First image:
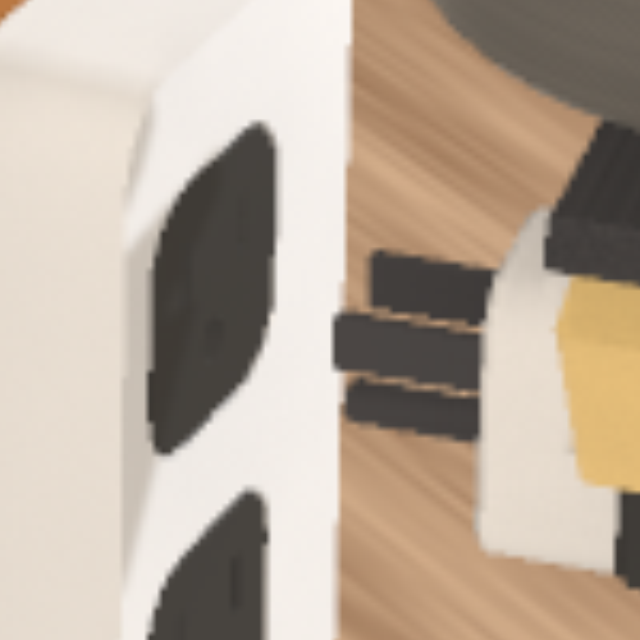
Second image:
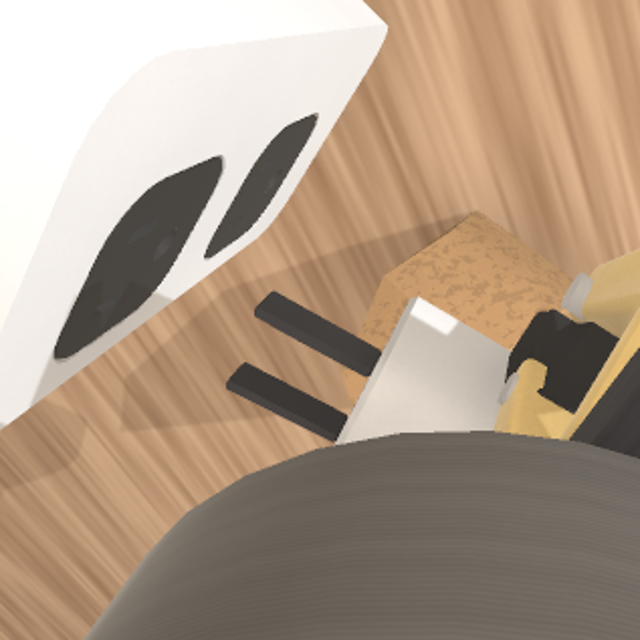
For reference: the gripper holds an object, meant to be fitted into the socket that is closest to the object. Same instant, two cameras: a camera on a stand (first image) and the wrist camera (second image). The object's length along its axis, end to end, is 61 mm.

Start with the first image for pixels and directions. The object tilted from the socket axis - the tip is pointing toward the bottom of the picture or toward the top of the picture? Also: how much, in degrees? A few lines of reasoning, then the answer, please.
Tip at x=350, y=350
20 mm back along its center line: x=535, y=382
If it were straight, that would be at x=525, y=394
The difference has a component of 14.6 px toward the top of the picture
At about 9.78 px/mm, that's 14.6 / 9.78 = 1.5 mm
Its tail end leans asin(1.5 / 20) = 4° that way, so its tip points toward the bottom of the picture
Answer: Down, 4°
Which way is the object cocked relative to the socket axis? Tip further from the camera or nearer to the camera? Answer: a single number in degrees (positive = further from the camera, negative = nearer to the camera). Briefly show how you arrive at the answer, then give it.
If it were straight, the object would be seen about 69° from end-on
It's seen about 77° from end-on
Its tail end leans 77 - 69 = 8° further from the camera, so its tip points nearer to the camera
Answer: -8
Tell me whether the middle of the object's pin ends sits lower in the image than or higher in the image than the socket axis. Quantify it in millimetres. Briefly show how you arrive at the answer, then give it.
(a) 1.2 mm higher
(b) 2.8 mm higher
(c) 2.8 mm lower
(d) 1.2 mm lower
Tip at x=350, y=350, socket at x=214, y=288
Gap along the axis ≈ 15.9 mm
Pushed straight in, it lands at x=213, y=316
Its miss has a component of 26.7 px toward the bottom of the picture
Scale that way ≈ 9.64 px/mm
Offset = 26.7 / 9.64 = 2.8 mm
Answer: c
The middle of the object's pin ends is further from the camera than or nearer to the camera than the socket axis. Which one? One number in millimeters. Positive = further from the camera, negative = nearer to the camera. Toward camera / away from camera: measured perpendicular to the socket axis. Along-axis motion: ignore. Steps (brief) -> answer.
The first image: tip at x=350, y=350, socket at x=214, y=288
The second image: tip at x=260, y=325, socket at x=144, y=257
Let g be the gap along the axis, d the offset away from the first image's camera, and s the offset downward in the first image
s ≈ 2.8 mm
In the first image it looks 15.4 mm out along the axis: 0.92 g + 0.38 d = 15.4
In the second image it looks -1.7 mm across the axis (down is positive): -1.0 d + 0.02 s = -1.7
Solving: g = 16.0 mm, d = 1.8 mm
Answer: 1.8
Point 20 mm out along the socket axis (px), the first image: x=386, y=331
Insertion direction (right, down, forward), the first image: [-0.94, -0.18, 0.31]
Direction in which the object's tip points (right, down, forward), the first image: [-0.98, -0.14, 0.16]
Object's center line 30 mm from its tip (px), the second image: x=442, y=423
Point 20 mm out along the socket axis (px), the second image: x=277, y=351
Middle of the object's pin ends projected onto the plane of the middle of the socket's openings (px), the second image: x=156, y=250
